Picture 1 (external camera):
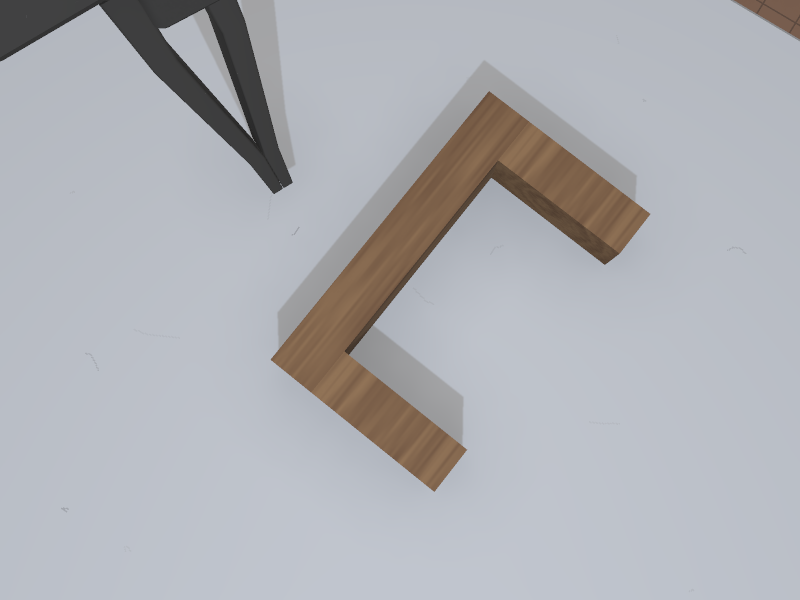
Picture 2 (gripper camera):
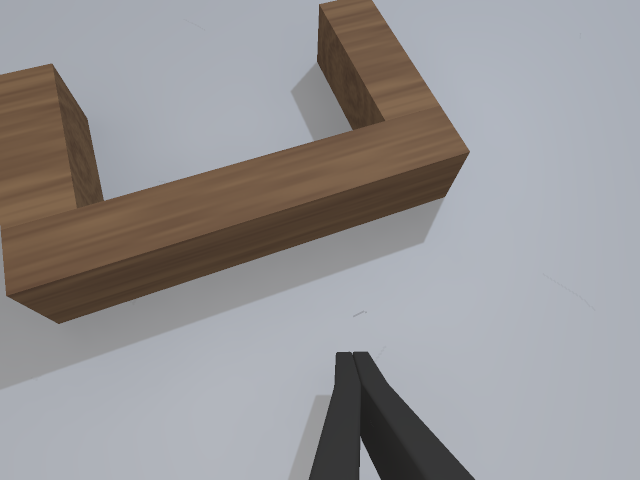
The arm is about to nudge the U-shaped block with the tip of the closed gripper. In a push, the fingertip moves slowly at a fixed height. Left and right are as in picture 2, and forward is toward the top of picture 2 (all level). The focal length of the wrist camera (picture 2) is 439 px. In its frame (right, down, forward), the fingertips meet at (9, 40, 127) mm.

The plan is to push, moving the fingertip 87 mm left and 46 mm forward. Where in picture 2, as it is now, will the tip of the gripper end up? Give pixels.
(85, 230)

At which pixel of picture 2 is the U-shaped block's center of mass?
(239, 165)

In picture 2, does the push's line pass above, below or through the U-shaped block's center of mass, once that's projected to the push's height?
Below it

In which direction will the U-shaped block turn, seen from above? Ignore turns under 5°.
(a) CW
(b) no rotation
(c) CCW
a

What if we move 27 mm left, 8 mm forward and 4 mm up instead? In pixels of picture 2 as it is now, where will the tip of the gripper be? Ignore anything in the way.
(258, 346)

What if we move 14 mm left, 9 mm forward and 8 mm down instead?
(304, 350)

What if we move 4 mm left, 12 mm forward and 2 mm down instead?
(336, 337)
